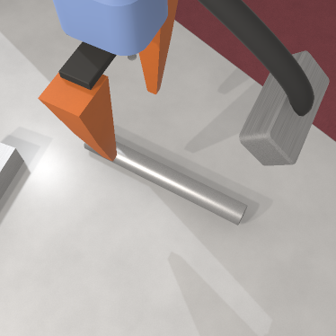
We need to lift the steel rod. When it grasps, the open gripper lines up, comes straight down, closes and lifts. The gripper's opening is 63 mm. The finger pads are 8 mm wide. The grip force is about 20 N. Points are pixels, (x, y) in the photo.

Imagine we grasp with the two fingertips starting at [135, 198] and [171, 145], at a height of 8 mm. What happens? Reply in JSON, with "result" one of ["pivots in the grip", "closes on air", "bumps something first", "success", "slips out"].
{"result": "success"}
